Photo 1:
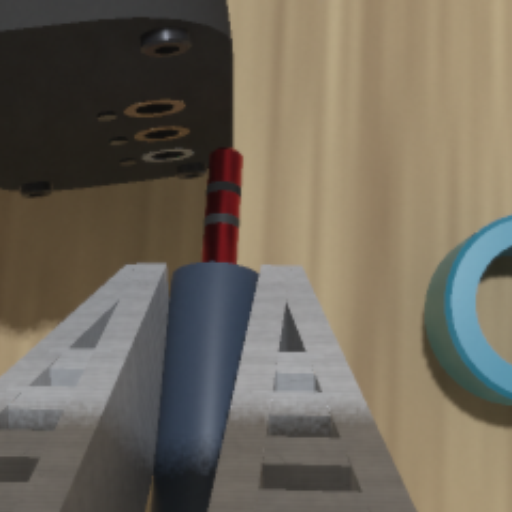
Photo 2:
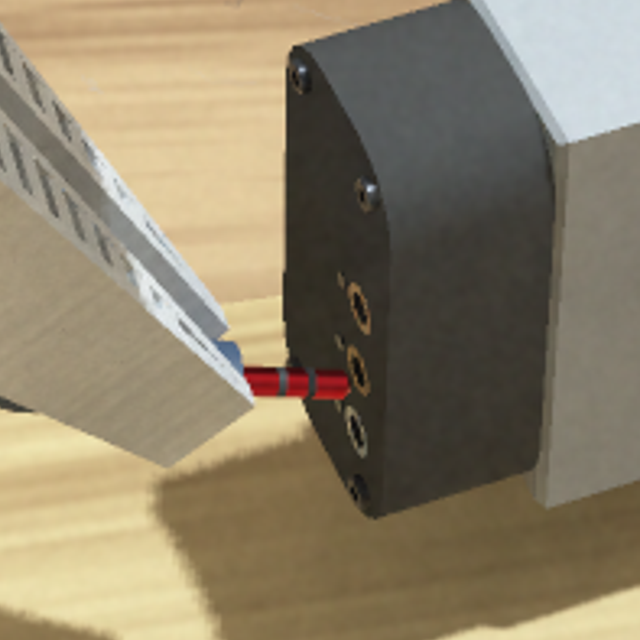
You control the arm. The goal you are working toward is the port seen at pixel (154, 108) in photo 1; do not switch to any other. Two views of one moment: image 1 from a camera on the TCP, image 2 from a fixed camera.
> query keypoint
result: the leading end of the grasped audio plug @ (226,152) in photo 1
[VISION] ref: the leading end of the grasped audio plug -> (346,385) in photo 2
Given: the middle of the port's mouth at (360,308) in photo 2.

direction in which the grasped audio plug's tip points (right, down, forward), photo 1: [0.05, -0.86, 0.51]
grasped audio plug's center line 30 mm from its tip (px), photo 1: (206,449)
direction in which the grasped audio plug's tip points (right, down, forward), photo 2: [0.96, 0.06, 0.29]
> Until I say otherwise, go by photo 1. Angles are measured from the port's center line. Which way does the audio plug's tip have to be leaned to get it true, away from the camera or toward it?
Toward
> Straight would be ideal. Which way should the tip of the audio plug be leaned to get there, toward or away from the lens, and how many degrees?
Toward the lens, 16°
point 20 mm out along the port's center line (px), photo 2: (197,357)
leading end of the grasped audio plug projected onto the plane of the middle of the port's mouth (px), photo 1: (221,111)
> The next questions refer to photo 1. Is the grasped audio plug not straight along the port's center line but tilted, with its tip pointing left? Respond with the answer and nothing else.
no
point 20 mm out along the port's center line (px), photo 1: (176,309)
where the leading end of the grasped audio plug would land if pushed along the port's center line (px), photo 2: (382,374)
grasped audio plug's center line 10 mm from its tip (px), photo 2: (263,381)
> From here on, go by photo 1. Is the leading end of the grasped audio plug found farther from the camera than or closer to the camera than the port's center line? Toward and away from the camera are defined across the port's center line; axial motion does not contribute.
farther
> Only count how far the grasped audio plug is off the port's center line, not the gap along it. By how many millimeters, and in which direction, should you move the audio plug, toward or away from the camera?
4.2 mm toward the camera
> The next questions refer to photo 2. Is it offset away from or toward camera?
Toward
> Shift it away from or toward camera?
Away
